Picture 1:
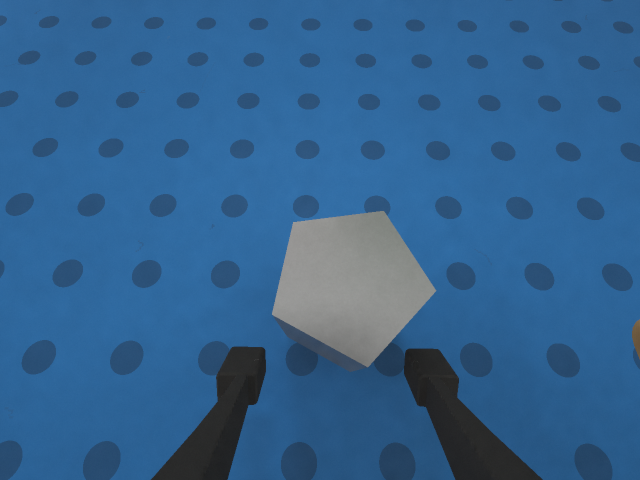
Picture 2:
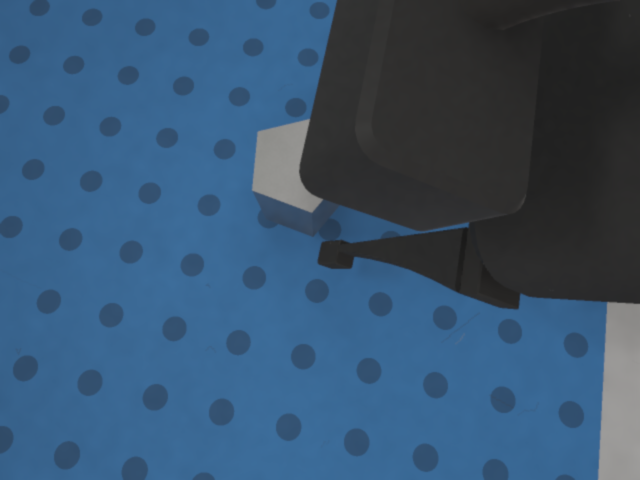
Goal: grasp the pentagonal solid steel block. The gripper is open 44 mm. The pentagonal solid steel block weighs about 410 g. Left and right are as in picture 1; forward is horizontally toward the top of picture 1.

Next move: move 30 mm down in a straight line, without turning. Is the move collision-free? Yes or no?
No
